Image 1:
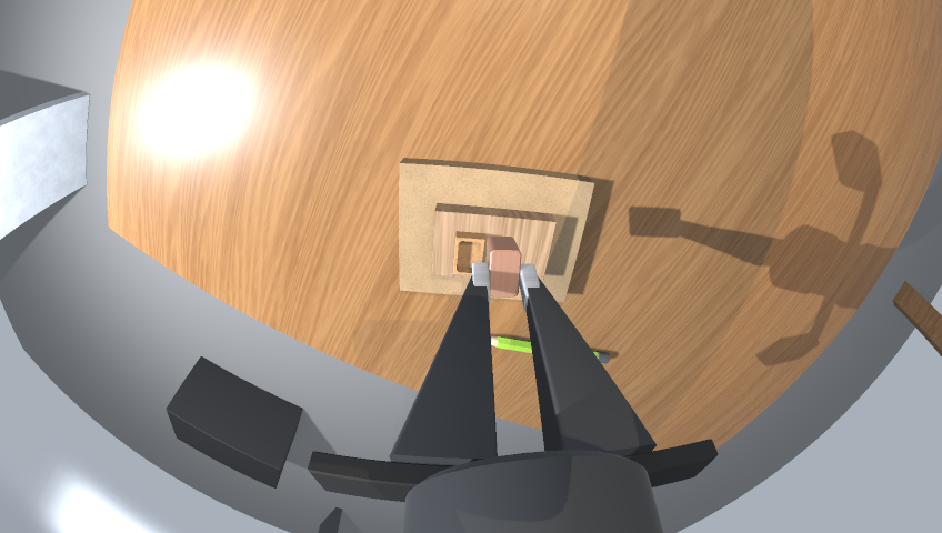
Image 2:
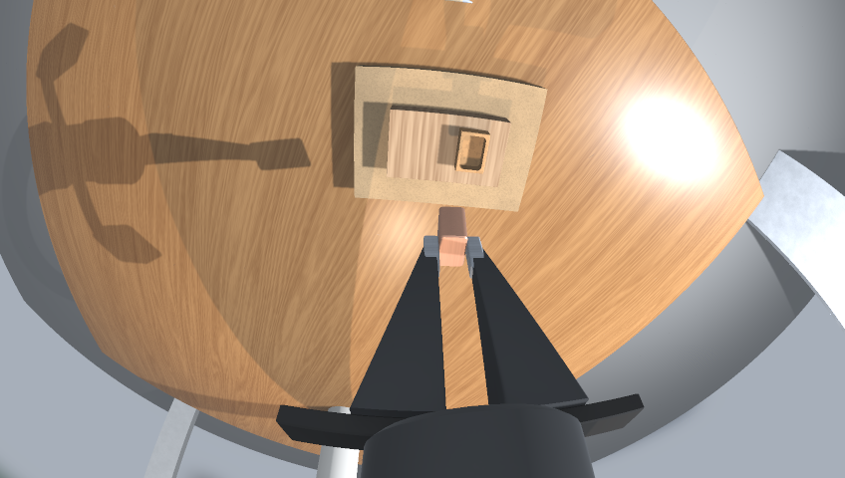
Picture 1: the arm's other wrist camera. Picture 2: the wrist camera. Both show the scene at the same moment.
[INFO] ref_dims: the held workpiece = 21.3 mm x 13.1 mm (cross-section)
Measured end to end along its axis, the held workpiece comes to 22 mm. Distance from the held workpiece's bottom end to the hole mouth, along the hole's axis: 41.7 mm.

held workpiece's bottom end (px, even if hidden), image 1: (499, 257)
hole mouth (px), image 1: (468, 257)
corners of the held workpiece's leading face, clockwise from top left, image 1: (488, 237), (513, 237), (510, 277), (486, 276)
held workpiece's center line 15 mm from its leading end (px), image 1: (503, 268)
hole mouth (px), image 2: (472, 153)
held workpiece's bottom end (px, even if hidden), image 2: (450, 221)
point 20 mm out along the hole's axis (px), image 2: (477, 165)
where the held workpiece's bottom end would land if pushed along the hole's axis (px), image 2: (446, 187)
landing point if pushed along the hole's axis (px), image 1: (494, 222)
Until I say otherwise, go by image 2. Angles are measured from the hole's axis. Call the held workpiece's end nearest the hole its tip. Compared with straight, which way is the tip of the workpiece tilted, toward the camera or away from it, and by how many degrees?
Toward the camera, 9°
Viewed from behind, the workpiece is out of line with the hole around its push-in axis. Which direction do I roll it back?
Clockwise
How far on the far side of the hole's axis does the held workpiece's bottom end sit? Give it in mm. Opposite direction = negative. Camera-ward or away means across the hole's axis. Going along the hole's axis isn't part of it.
18.5
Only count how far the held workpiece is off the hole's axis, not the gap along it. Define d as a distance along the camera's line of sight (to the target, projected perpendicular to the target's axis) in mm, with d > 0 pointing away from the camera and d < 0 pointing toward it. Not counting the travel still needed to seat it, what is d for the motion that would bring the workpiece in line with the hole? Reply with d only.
-18.5
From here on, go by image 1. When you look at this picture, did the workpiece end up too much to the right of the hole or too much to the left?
right
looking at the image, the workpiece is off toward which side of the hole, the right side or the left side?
the right side
